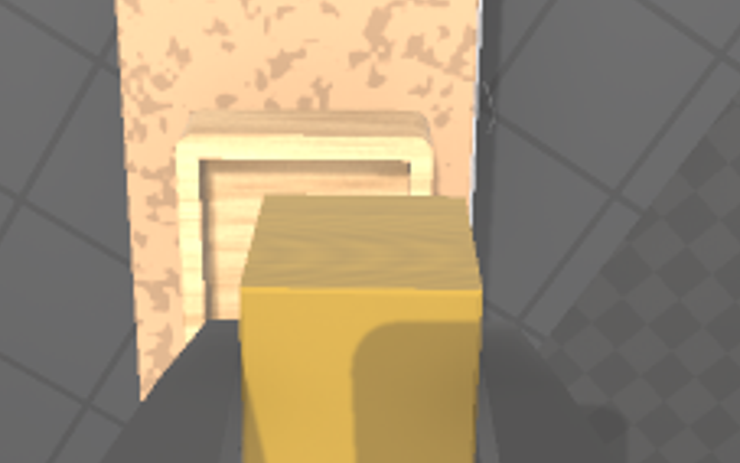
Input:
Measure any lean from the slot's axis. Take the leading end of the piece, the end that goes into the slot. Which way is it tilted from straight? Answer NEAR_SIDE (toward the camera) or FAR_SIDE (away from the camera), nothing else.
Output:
FAR_SIDE
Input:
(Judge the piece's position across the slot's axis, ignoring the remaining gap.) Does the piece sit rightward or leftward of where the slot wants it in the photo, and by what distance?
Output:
Rightward, 8.0 mm
